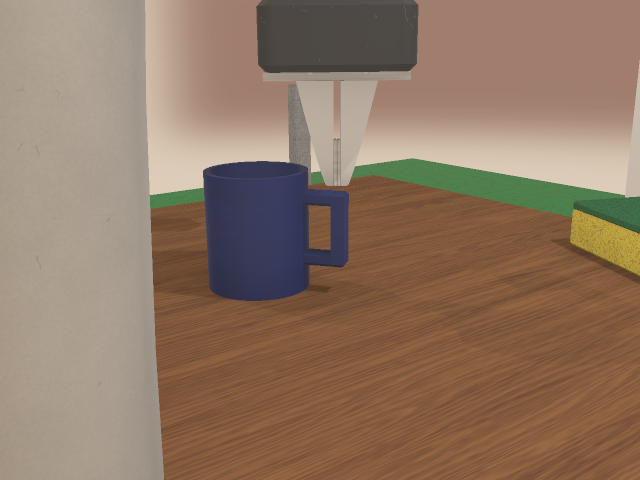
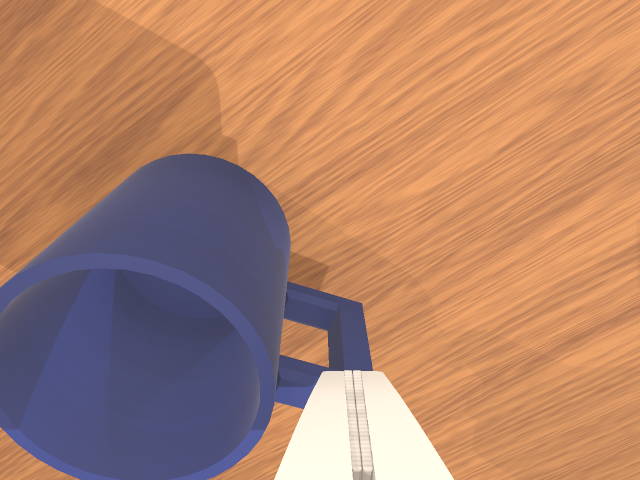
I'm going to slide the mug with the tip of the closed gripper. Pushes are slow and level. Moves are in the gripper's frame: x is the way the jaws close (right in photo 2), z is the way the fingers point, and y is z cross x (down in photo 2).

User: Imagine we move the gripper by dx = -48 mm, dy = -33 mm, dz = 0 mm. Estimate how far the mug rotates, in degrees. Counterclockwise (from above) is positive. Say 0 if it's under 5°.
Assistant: 43

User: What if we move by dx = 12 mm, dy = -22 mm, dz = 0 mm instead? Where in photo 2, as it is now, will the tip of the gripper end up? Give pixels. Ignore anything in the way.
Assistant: [405, 303]

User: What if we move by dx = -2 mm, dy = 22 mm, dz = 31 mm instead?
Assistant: [337, 368]

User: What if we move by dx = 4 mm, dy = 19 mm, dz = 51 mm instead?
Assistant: [350, 324]

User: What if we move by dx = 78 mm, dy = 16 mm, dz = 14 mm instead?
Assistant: [606, 389]
